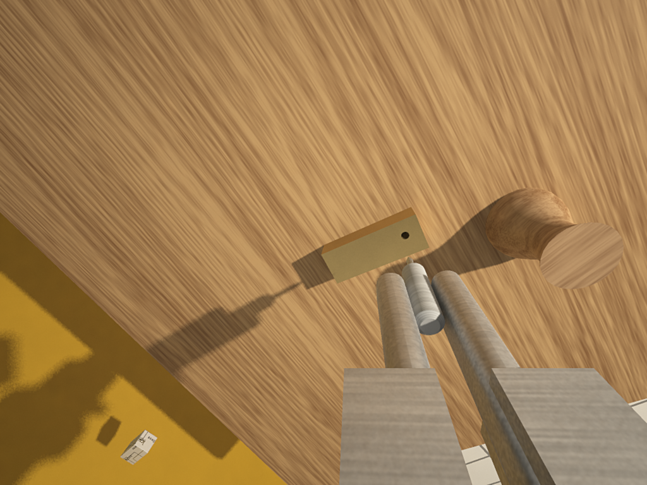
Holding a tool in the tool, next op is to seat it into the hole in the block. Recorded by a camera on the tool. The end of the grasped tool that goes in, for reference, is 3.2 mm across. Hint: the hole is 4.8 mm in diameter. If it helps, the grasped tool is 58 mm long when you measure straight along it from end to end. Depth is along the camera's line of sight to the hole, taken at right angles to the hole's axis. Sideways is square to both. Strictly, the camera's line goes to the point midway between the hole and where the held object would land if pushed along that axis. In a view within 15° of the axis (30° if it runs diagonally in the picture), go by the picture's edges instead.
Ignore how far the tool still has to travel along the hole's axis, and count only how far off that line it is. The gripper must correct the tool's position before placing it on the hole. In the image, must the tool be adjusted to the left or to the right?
To the right

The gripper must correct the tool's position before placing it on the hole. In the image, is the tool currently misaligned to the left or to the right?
To the left

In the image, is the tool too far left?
Yes

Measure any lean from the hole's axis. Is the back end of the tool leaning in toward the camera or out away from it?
toward

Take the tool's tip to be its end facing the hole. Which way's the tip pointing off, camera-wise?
Away from the camera.

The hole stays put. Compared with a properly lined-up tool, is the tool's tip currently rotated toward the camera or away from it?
The tip is rotated 2° away from the camera.
